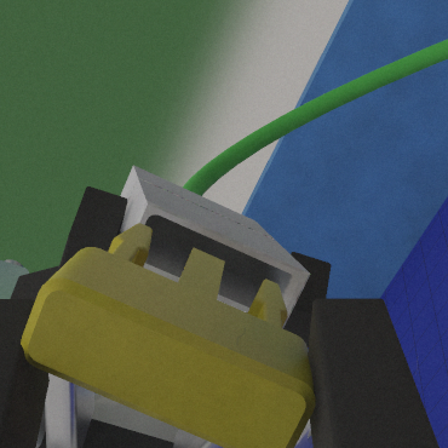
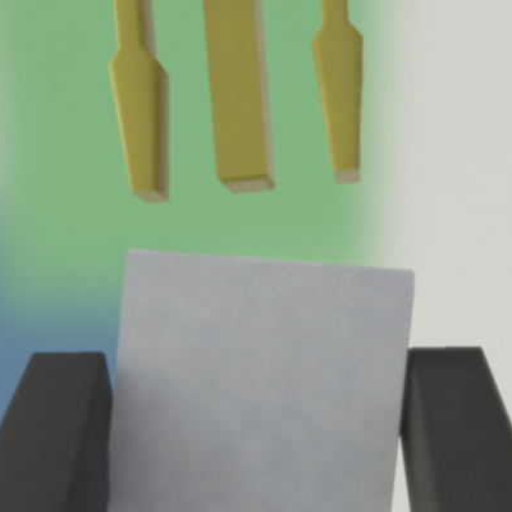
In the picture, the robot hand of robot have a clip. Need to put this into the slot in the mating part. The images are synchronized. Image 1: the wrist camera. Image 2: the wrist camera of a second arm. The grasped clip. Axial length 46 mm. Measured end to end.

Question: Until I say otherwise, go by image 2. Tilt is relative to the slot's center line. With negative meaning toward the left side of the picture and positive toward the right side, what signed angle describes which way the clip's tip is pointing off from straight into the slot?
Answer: +10°
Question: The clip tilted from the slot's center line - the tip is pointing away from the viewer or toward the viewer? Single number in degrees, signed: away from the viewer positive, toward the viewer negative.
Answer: 3
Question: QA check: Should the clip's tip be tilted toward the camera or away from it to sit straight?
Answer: The tip should be tilted 3° toward the camera.
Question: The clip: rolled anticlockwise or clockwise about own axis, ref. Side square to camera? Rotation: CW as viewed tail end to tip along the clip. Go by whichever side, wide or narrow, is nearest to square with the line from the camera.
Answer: clockwise
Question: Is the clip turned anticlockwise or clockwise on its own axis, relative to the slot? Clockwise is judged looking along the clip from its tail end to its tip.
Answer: anticlockwise
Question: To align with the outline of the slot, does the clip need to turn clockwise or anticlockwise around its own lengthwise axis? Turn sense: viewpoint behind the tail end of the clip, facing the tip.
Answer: clockwise
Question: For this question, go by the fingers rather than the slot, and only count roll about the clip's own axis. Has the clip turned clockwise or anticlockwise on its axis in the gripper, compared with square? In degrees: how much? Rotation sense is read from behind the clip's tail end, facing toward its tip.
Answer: 24° clockwise
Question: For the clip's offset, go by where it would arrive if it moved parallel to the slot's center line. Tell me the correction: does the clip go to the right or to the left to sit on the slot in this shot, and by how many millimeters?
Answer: To the right, 3.6 millimeters
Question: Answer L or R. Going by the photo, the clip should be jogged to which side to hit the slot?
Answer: R
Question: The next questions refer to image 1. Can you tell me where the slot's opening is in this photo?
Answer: (217, 267)
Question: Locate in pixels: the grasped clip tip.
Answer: (200, 274)
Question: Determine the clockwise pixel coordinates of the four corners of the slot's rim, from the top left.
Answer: (150, 211), (300, 278), (279, 320), (130, 256)
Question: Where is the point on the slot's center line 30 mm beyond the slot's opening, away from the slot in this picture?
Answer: (248, 319)
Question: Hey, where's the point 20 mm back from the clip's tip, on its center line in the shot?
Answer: (188, 309)
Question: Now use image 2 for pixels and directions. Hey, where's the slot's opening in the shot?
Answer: (275, 267)
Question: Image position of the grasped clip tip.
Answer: (247, 187)
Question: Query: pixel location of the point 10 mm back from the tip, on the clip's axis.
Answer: (239, 86)
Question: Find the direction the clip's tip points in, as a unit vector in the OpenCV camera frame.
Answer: [0.08, 0.99, 0.10]
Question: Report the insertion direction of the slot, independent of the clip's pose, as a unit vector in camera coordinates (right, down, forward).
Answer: [-0.10, 0.99, 0.05]
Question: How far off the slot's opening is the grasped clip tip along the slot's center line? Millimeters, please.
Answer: 7.7 mm
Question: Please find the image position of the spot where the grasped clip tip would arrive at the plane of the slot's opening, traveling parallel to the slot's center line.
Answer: (240, 263)
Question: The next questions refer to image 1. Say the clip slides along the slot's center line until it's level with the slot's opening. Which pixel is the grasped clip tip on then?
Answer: (194, 263)
